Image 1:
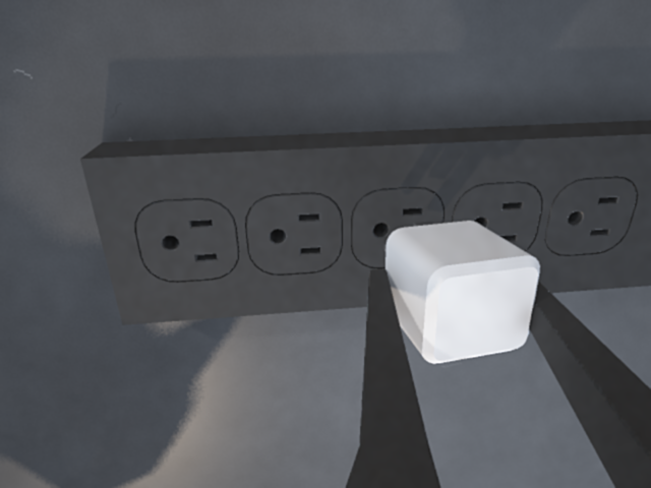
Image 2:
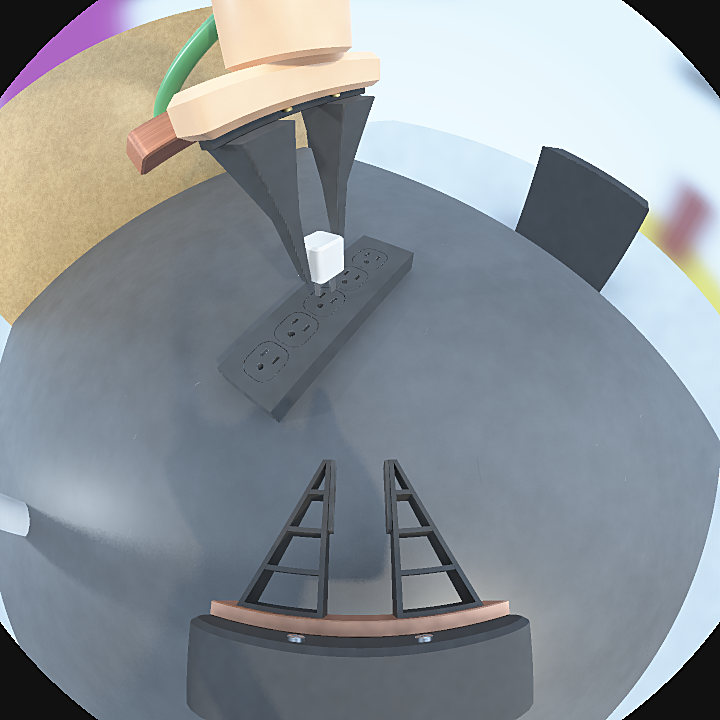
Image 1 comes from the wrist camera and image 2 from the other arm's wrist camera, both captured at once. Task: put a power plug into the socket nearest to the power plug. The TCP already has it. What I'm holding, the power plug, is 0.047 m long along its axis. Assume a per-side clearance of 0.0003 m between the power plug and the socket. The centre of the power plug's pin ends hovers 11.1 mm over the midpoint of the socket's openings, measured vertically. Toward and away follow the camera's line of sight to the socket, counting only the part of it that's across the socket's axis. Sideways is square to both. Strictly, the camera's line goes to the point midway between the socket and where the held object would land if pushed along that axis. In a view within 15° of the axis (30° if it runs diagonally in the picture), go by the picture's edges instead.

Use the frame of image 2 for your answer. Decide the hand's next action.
Tilt the power plug's back end 3° to the left and 8° toward the viewer, pivoting on its leading end. Then slide it straight in.
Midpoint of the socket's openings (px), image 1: (397, 229)
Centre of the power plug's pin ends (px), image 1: (406, 243)
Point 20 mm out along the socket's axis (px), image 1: (413, 255)
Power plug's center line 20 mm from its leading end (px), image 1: (433, 268)
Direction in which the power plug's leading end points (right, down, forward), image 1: [-0.24, -0.36, 0.90]
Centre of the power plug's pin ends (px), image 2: (323, 291)
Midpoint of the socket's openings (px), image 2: (324, 301)
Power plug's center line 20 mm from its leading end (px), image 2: (321, 270)
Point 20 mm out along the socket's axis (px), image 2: (321, 283)
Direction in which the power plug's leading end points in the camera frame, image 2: [-0.01, 0.66, 0.75]
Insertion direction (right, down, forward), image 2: [0.01, 0.54, 0.84]
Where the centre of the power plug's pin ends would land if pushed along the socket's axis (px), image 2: (324, 300)
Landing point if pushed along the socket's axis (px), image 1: (398, 229)
